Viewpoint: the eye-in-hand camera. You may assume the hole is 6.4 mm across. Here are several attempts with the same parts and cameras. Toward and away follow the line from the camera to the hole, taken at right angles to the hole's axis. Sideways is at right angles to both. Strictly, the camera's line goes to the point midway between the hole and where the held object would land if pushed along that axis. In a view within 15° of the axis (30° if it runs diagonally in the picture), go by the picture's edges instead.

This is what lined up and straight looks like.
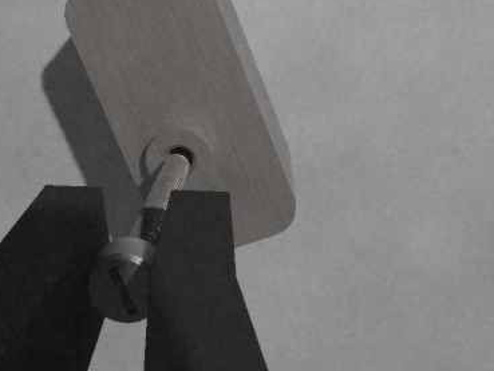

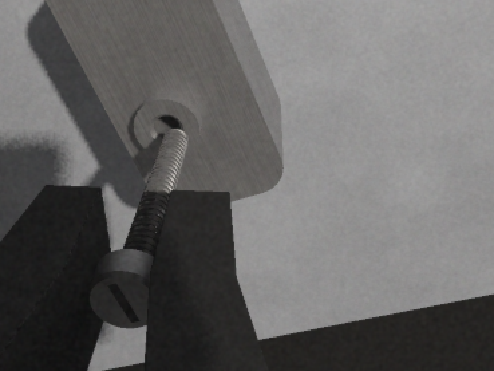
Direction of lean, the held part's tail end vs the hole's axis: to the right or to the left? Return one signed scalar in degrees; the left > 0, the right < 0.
0.0

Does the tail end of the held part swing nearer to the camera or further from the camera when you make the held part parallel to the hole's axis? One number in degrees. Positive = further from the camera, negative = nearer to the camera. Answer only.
0.0

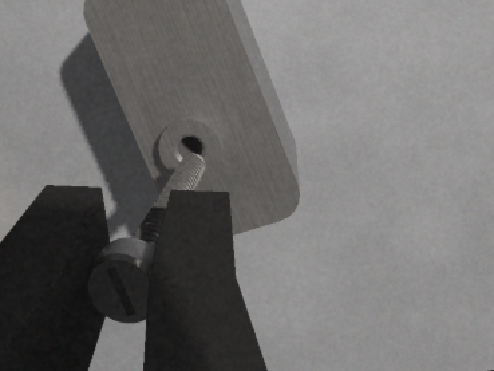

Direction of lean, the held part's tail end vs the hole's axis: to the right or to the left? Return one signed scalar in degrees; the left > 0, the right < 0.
3.6

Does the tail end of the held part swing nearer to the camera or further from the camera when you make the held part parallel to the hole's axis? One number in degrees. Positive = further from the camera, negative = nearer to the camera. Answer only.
-2.0

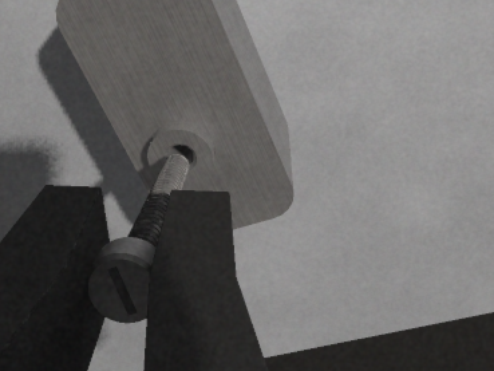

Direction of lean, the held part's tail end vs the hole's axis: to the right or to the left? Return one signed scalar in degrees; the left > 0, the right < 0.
3.6

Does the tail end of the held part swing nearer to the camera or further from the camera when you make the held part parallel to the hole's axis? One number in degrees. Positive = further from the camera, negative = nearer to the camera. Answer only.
10.6

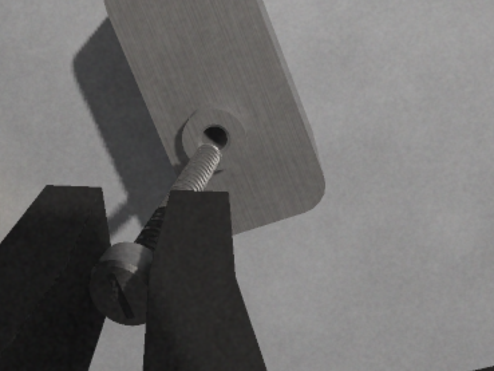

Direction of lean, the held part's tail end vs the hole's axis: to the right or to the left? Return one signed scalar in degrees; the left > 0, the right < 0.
8.5

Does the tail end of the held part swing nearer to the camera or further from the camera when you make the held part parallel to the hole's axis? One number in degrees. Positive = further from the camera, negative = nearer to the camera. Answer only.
-8.2
